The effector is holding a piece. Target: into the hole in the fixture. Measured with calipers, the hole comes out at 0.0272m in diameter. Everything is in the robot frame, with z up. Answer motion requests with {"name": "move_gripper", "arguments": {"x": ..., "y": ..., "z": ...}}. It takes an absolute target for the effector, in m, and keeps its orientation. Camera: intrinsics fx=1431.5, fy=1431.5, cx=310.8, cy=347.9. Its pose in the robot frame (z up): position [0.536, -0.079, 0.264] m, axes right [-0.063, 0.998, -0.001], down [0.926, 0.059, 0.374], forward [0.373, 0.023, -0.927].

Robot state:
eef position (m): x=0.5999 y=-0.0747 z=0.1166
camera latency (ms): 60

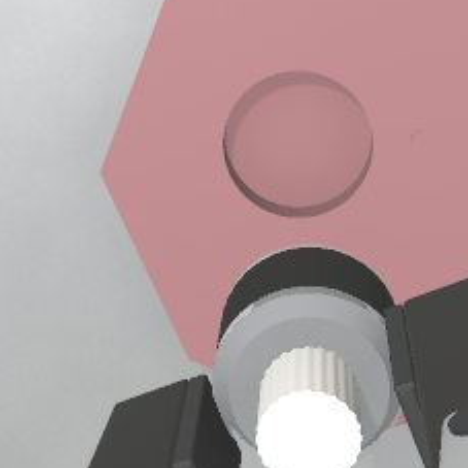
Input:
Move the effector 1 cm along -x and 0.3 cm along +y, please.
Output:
{"name": "move_gripper", "arguments": {"x": 0.5899, "y": -0.0717, "z": 0.1166}}

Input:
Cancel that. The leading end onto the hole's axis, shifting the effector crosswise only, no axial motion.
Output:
{"name": "move_gripper", "arguments": {"x": 0.5996, "y": -0.0770, "z": 0.1166}}

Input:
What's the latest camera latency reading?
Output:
60 ms
